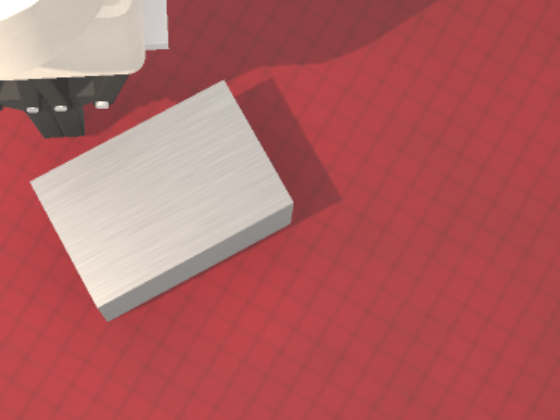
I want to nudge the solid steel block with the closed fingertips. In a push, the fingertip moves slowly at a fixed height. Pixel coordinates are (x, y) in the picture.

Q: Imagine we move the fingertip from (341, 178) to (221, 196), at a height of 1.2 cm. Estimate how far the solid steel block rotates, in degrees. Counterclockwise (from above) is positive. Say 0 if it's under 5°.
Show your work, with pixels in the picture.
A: In the picture, it goes mostly left.
The center of mass is at (164, 203). Projected to the push's height, it's at (165, 207).
The push's line passes through the center of mass.
Pushing left, through the center of mass, slides it with almost no turn.
Answer: 0
